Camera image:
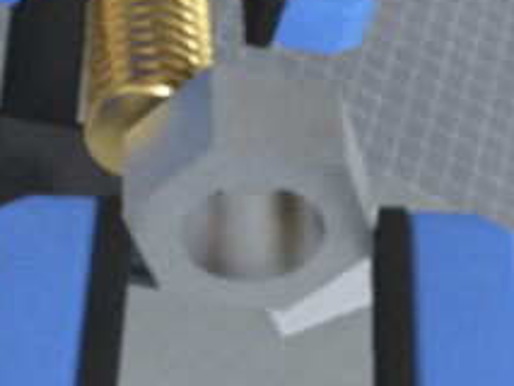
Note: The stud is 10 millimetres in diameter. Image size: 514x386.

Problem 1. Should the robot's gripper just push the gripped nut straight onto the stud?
Not yet. Move the gripped nut 7 mm left and 1 mm to the near side. Then guide it straight on.
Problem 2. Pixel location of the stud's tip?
(149, 138)
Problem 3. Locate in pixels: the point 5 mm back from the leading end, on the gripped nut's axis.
(250, 198)
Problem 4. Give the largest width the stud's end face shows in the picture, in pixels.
129 px
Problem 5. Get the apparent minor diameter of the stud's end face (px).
92 px
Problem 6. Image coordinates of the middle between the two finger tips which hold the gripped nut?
(252, 221)
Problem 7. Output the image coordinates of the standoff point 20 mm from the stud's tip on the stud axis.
(151, 352)
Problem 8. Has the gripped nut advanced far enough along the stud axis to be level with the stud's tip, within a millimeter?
yes
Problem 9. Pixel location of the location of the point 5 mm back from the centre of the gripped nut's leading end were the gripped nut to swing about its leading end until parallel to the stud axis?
(250, 197)
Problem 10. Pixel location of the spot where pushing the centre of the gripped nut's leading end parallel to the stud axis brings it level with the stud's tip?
(246, 141)
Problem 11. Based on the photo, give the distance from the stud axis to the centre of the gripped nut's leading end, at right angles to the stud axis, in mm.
7 mm
